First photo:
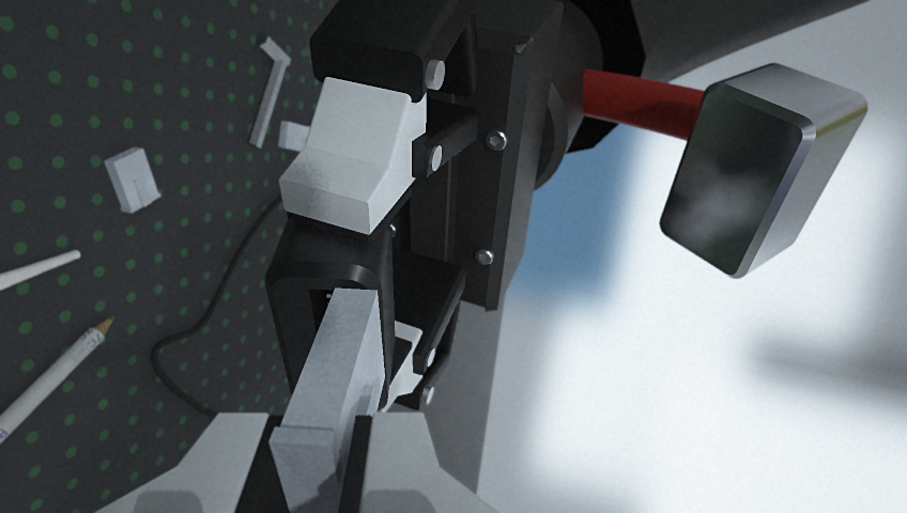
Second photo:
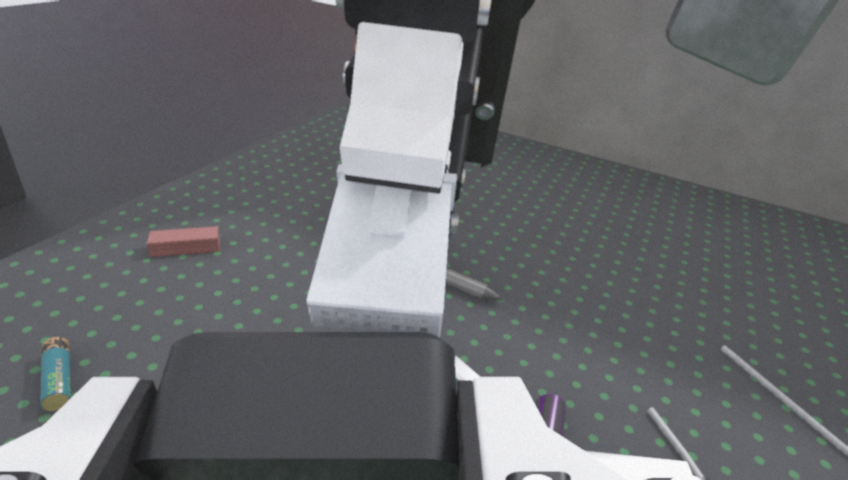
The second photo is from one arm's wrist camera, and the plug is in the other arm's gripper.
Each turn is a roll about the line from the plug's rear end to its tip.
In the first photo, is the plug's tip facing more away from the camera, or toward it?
Away

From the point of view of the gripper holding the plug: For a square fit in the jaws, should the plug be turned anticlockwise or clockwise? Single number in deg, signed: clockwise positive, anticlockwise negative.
0
